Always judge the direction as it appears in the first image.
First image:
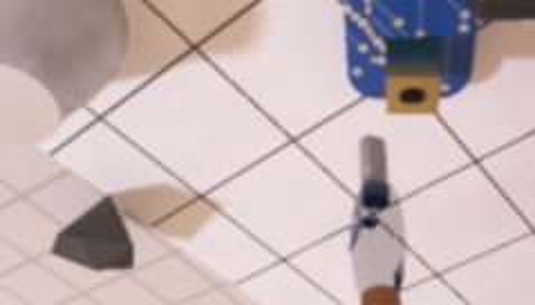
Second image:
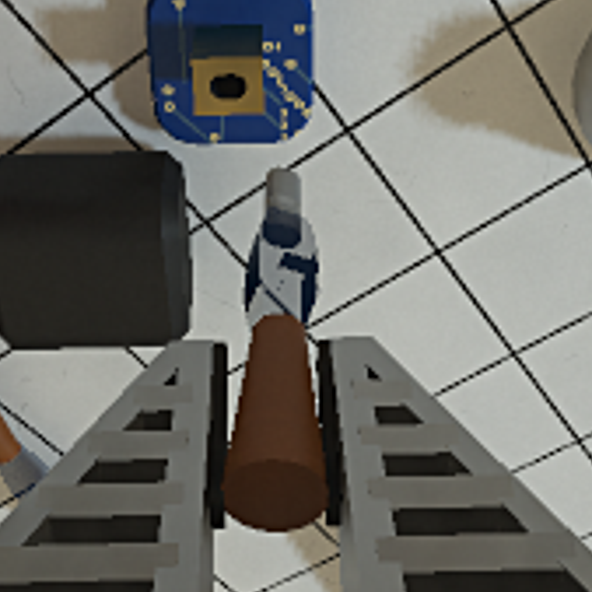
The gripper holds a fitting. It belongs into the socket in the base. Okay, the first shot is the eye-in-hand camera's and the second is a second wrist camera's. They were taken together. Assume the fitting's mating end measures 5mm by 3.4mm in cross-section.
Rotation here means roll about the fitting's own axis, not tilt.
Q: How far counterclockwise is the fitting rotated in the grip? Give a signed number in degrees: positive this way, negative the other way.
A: -20
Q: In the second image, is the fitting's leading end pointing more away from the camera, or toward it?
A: Away
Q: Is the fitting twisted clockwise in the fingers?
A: Yes
